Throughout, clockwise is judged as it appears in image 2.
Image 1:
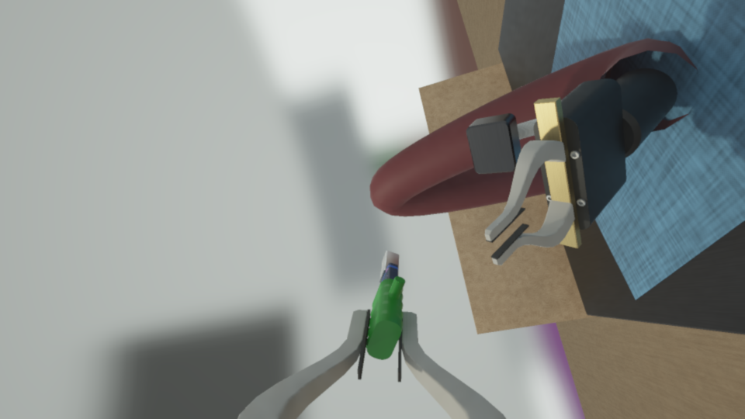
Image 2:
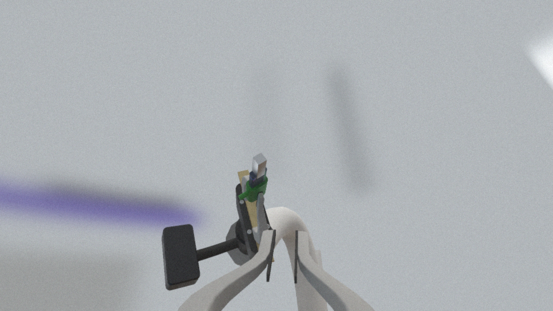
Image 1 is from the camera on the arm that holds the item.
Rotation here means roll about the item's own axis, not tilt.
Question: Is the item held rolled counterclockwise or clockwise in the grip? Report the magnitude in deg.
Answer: Counterclockwise, 19°
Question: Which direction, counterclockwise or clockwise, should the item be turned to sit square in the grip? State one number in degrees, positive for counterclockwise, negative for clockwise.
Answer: -19
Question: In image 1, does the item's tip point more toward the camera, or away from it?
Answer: Away
